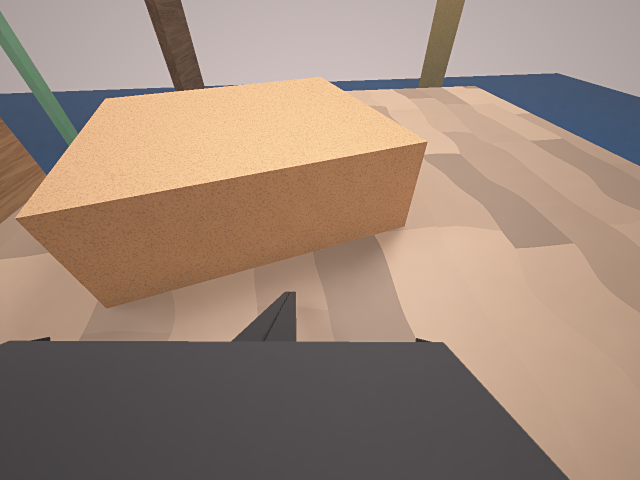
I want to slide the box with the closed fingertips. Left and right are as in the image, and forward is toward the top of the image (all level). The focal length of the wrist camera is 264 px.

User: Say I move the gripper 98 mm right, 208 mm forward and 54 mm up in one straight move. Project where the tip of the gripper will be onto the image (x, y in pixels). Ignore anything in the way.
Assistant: [397, 95]

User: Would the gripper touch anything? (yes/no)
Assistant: yes
